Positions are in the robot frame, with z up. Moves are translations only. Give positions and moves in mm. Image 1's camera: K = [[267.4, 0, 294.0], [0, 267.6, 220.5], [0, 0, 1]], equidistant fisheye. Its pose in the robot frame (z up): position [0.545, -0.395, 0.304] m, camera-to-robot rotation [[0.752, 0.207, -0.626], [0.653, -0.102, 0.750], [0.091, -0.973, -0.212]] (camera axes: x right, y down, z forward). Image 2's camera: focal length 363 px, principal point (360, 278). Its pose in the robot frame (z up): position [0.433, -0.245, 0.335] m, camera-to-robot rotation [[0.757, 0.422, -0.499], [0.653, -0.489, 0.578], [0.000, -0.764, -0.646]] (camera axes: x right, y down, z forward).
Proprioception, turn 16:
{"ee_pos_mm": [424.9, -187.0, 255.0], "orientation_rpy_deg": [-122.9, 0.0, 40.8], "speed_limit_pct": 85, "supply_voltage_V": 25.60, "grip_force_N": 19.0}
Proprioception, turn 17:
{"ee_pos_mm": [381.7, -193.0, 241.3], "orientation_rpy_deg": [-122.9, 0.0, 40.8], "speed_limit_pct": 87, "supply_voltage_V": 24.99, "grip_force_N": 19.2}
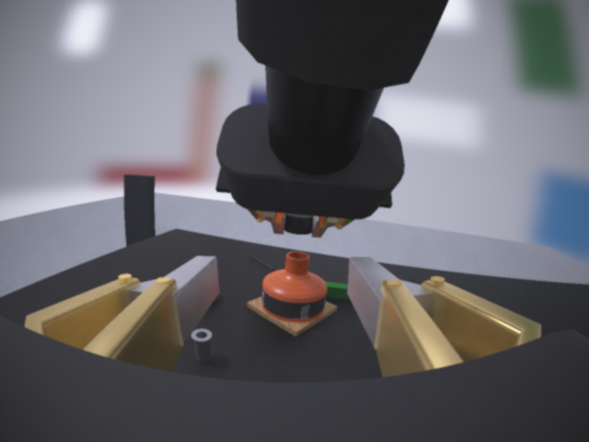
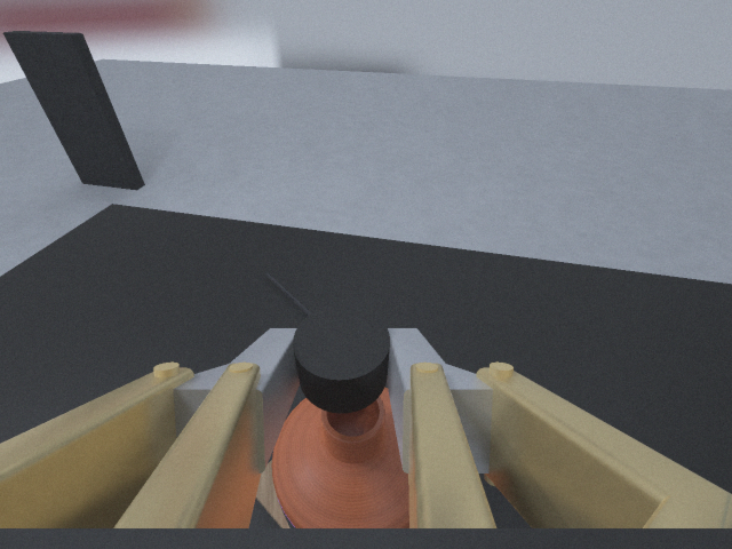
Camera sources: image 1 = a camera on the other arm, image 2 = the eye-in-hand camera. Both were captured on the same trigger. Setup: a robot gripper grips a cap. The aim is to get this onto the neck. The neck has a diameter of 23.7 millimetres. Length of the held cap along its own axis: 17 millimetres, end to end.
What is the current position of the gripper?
[381.7, -193.0, 241.3]
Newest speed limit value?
87%
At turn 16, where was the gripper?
[424.9, -187.0, 255.0]
